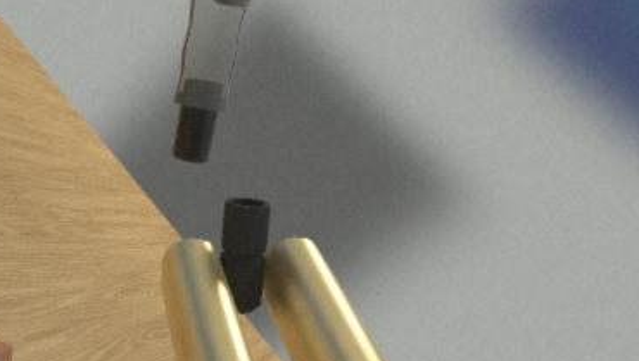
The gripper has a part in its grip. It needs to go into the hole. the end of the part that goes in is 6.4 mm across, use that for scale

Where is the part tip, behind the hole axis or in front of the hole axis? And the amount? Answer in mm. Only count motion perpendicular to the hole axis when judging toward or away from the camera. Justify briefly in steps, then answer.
Tip at (190, 157), hole at (247, 202)
Gap along the axis ≈ 15.5 mm
Pushed straight in, it lands at (183, 245)
Its miss has a component of 48.2 px toward the viewer
Scale that way ≈ 1.2 px/mm
Offset = 48.2 / 1.2 = 40.2 mm
So: In front, 40.2 mm
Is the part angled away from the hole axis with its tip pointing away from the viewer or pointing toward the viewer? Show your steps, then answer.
If it were straight, the part would be seen about 81° from end-on
It's seen about 75° from end-on
Its tail end leans 81 - 75 = 6° toward the viewer, so its tip points away from the viewer
So: Away
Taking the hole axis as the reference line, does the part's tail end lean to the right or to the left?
Right
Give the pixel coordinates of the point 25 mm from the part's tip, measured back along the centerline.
(218, 8)
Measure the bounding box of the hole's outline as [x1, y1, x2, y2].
[231, 198, 264, 206]
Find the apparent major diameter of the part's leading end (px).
38 px
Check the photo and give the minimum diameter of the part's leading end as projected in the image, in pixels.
10 px
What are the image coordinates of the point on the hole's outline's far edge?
(247, 198)
